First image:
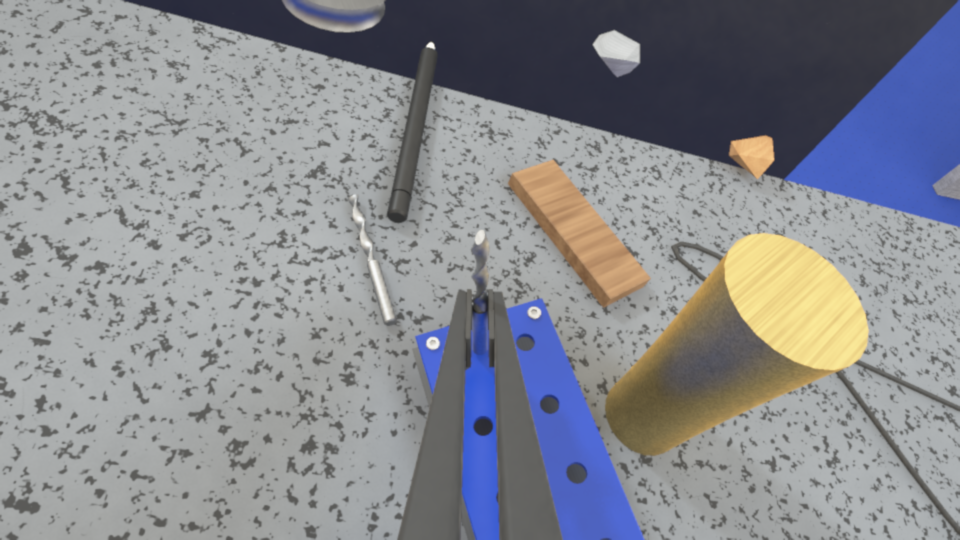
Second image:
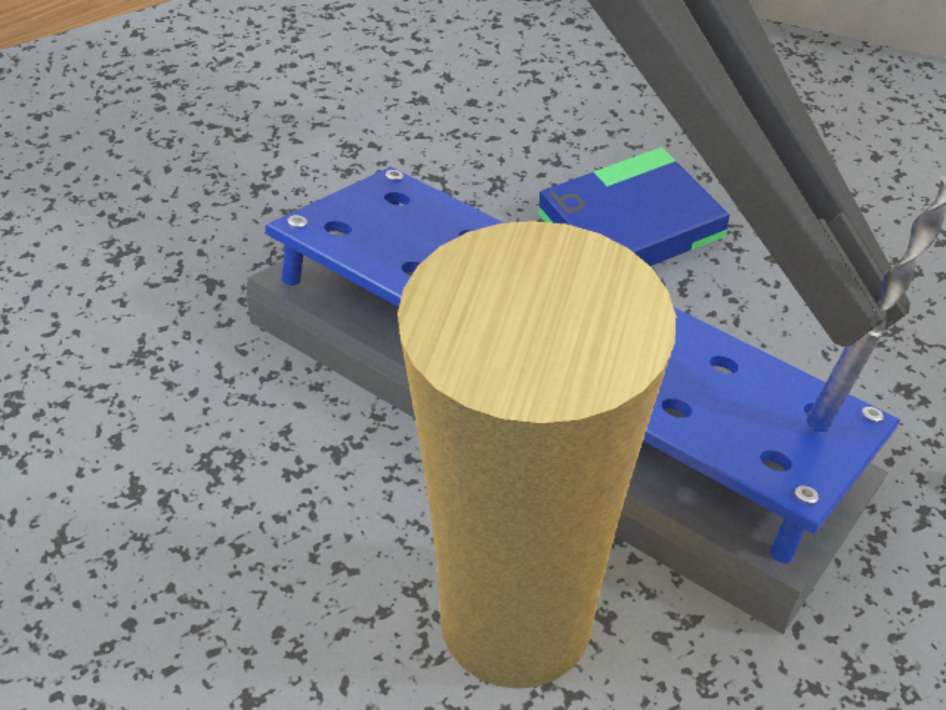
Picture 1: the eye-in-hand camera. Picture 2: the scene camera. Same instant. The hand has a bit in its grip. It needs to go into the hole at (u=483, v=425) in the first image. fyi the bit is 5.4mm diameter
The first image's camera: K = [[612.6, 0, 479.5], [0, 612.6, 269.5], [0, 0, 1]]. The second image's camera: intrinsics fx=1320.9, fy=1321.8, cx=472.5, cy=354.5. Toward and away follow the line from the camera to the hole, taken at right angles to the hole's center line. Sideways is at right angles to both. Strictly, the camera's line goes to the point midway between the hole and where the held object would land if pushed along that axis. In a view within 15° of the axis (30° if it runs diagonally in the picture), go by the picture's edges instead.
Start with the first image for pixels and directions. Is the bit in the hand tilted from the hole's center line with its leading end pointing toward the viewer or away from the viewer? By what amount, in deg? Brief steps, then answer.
If it were straight, the bit would be seen about 22° from end-on
It's seen about 28° from end-on
Its rear end leans 28 - 22 = 6° away from the viewer, so its leading end points toward the viewer
So: 6 degrees toward
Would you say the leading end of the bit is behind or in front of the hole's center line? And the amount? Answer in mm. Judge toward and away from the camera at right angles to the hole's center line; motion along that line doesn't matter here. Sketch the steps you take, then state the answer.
The first image: leading end at (479, 349), hole at (483, 425)
The second image: leading end at (816, 425), hole at (724, 364)
Let g be the gap along the axis, d the offset away from the first image's camera, and s the offset to the right in the first image
s ≈ -0.8 mm
In the first image it looks 27.3 mm out along the axis: 0.26 g + 0.96 d + 0.01 s = 27.3
In the second image it looks -6.3 mm out along the axis: 0.85 g - 0.29 d - 0.44 s = -6.3
Solving: g = 1.7 mm, d = 28.0 mm
So: 28.0 mm behind
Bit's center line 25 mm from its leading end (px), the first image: (479, 313)
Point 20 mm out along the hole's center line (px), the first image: (483, 408)
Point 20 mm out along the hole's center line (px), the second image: (748, 294)
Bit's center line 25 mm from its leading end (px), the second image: (862, 341)
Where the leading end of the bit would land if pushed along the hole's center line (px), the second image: (814, 431)
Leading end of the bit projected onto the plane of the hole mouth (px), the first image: (480, 350)
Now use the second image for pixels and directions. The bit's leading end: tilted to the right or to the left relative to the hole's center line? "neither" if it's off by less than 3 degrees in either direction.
Left
